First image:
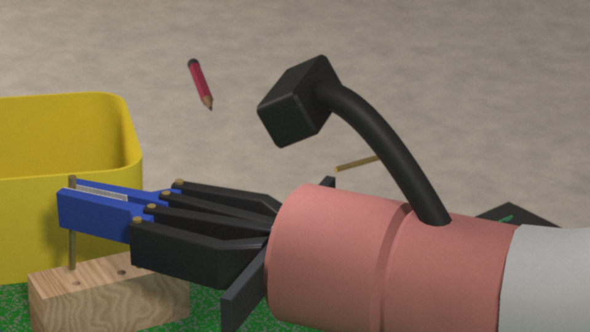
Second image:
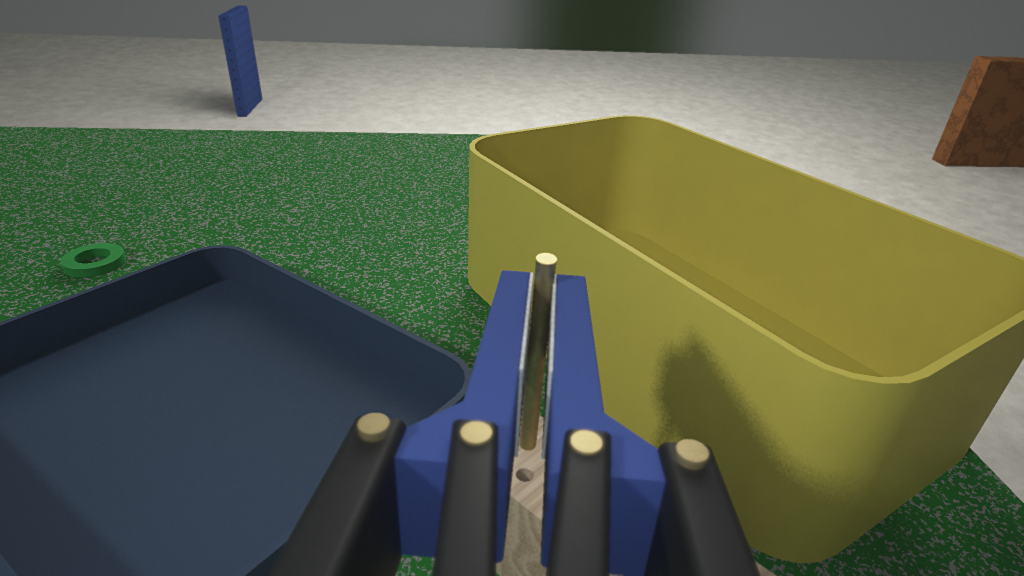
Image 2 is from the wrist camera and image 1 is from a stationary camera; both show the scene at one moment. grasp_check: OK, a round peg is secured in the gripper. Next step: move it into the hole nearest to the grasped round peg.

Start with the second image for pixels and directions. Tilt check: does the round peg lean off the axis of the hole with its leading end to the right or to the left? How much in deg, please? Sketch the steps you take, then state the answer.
Leading end at (527, 444)
50 mm back along its center line: (543, 289)
If it were straight, that would be at (541, 284)
The difference has a component of 2.7 px to the right
At about 4.48 px/mm, that's 2.7 / 4.48 = 0.6 mm
Its rear end leans asin(0.6 / 50) = 1° that way, so its leading end points to the left
Answer: Left, 1°

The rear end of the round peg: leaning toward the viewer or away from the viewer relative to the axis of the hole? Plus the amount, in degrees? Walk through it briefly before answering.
If it were straight, the round peg would be seen about 45° from end-on
It's seen about 42° from end-on
Its rear end leans 45 - 42 = 3° toward the viewer, so its leading end points away from the viewer
Answer: Toward, 3°

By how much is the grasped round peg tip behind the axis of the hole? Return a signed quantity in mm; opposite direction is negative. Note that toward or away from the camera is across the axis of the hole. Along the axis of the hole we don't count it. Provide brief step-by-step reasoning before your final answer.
The second image: leading end at (527, 444), hole at (524, 474)
The first image: leading end at (71, 268), hole at (76, 283)
Let g be the gap along the axis, d the offset away from the second image's camera, and s the offset to the right in the second image
s ≈ 0.2 mm
In the second image it looks 7.8 mm out along the axis: 0.67 g + 0.74 d = 7.8
In the first image it looks -2.0 mm across the axis (right is positive): -0.84 d + 0.55 s = -2.0
Solving: g = 8.9 mm, d = 2.5 mm
Answer: 2.5

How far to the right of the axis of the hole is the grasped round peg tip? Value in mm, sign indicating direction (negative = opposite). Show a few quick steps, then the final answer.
Leading end at (527, 444), hole at (524, 474)
Gap along the axis ≈ 8.9 mm
Pushed straight in, it lands at (525, 467)
Its miss has a component of 0.5 px to the right
Scale that way ≈ 3.66 px/mm
Offset = 0.5 / 3.66 = 0.1 mm
Answer: 0.1

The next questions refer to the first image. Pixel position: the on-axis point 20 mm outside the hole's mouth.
(74, 252)

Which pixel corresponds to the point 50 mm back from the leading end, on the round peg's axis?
(72, 189)

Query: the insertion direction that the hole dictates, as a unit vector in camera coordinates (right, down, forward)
[-0.04, 0.89, 0.45]

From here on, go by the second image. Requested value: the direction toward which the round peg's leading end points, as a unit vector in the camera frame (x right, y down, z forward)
[-0.06, 0.82, 0.57]

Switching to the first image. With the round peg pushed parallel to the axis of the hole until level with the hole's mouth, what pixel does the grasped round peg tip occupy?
(72, 281)
